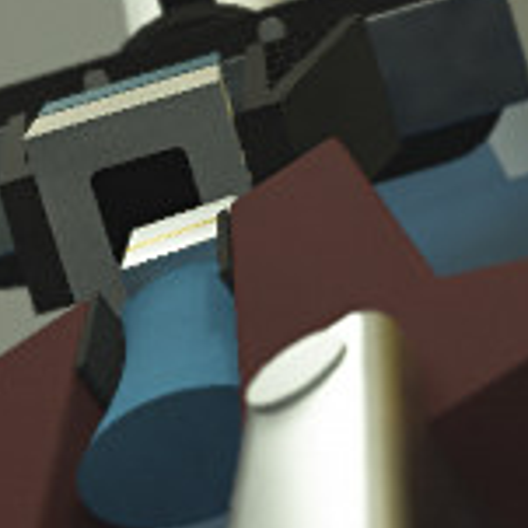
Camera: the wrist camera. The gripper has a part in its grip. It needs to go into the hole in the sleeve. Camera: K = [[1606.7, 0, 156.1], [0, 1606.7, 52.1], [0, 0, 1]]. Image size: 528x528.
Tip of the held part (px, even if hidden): (202, 262)
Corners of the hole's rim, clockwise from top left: (88, 174), (183, 145), (212, 238), (117, 266)
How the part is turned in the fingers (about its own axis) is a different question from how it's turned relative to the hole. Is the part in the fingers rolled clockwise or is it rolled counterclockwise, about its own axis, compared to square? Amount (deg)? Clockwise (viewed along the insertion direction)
14 degrees clockwise
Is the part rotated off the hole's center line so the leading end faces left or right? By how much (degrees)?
1 degree right
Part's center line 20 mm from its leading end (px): (197, 328)
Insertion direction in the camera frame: [0.04, -0.13, 0.99]
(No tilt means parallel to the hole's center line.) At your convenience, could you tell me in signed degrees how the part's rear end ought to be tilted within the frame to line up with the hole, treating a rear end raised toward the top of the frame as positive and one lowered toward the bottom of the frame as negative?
-2°
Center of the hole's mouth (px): (150, 206)
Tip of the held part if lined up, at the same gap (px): (131, 310)
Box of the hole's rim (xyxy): [88, 145, 212, 266]
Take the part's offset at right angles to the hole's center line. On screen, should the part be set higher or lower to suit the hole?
lower
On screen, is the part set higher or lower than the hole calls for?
higher
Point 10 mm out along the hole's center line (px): (146, 229)
